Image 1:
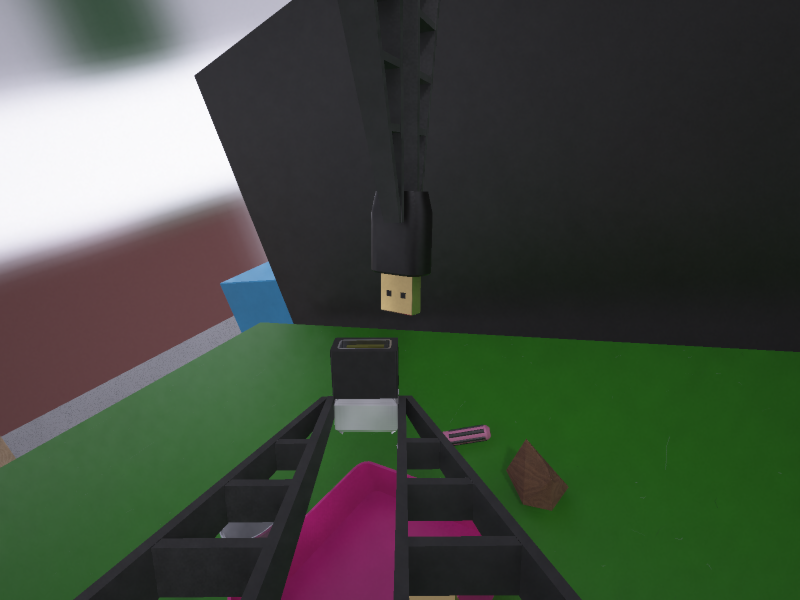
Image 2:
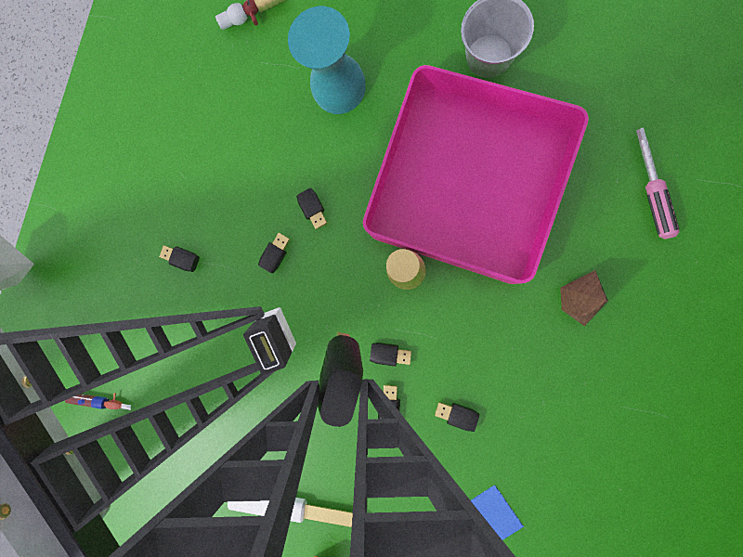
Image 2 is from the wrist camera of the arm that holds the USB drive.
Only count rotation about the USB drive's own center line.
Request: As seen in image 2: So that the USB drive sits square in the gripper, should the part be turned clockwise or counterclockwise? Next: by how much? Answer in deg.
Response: counterclockwise, 16°

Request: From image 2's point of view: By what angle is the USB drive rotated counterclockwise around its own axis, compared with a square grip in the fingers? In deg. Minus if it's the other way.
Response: -16

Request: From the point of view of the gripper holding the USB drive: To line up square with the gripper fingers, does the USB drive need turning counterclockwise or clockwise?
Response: counterclockwise
